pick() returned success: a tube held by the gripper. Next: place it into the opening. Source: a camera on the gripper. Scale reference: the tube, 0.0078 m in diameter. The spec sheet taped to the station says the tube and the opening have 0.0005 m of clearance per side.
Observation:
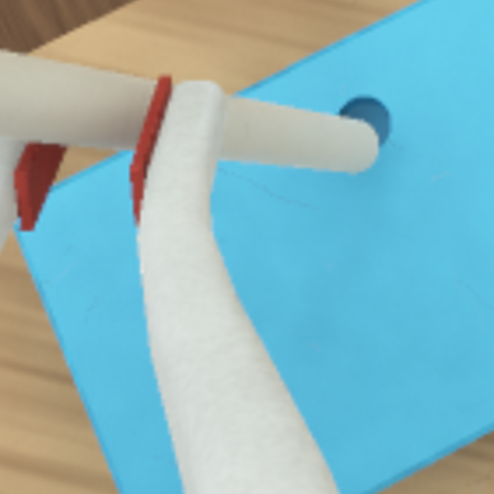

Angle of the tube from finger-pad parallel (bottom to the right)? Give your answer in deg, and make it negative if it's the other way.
+15
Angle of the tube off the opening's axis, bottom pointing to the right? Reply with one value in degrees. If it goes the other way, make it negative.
+15
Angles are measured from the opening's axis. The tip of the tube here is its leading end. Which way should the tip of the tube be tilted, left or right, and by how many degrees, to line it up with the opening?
Left, 15 degrees
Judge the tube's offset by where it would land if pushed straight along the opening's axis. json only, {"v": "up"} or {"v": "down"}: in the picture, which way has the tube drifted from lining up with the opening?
{"v": "down"}
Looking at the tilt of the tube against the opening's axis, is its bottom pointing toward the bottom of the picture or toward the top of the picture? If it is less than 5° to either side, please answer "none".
none
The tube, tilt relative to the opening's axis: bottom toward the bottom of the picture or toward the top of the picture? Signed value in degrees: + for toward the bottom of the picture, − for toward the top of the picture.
-1
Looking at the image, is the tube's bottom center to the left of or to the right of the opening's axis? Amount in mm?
0.8 mm left
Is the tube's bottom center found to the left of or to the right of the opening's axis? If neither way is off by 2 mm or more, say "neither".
neither
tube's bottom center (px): [354, 146]
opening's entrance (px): [363, 124]
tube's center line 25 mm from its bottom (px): [296, 137]
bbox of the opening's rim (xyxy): [336, 95, 391, 152]
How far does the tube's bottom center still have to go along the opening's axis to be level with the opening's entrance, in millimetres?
Hard to tell from nearly end-on: roughly 8 to 35 mm. A side view would help.
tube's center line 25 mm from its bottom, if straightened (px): [344, 132]
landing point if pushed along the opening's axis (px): [358, 152]
